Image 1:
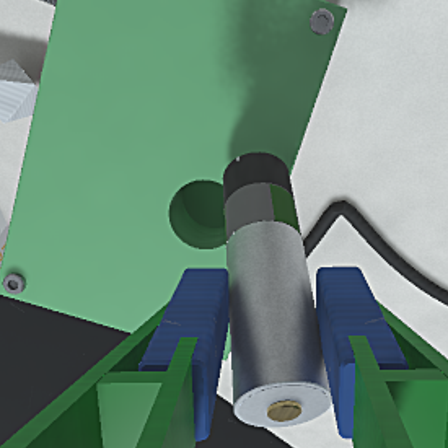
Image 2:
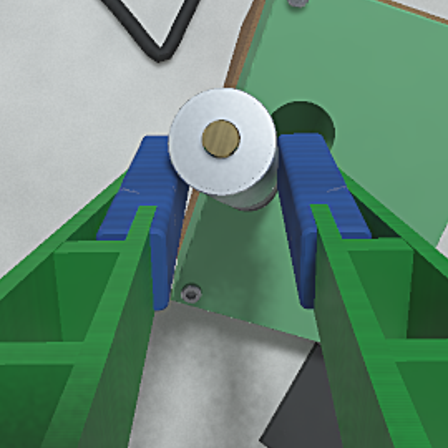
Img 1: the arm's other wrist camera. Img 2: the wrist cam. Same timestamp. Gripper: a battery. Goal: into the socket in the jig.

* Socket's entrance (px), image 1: (204, 215)
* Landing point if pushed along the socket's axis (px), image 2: (247, 172)
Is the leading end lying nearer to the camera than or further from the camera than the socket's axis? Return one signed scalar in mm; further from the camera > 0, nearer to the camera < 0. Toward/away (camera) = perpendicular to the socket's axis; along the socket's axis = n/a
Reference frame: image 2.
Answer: +8.2
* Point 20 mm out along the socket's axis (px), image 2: (309, 162)
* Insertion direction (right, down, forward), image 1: [0.00, -0.24, 0.97]
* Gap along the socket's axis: 4.6 mm
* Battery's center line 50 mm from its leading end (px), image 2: (230, 153)
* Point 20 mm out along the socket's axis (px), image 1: (194, 234)
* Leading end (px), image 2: (248, 178)
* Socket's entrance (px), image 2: (299, 135)
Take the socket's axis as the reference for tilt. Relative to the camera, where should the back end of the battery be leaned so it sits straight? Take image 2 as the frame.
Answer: Away from the camera
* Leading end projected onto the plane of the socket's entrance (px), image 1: (256, 175)
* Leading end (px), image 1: (256, 177)
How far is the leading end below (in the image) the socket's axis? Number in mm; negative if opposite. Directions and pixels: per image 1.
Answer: -11.7
